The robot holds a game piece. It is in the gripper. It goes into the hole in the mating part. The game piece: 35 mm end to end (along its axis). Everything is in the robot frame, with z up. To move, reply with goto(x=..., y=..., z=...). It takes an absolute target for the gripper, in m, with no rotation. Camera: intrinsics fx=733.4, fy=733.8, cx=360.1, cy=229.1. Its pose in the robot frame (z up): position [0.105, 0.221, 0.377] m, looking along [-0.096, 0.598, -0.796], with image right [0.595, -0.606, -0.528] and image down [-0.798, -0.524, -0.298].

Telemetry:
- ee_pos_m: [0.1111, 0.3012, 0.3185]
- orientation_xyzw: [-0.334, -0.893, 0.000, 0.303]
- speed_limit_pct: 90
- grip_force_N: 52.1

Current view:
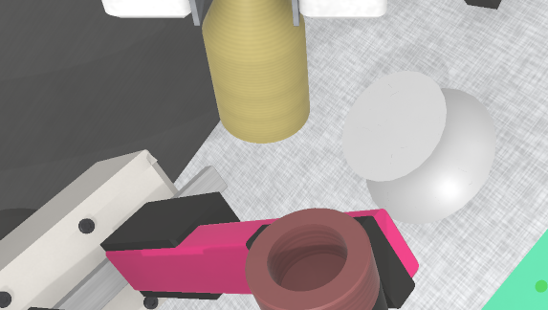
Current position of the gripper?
[0.1111, 0.3012, 0.3185]

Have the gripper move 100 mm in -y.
goto(x=0.1111, y=0.2012, z=0.3185)
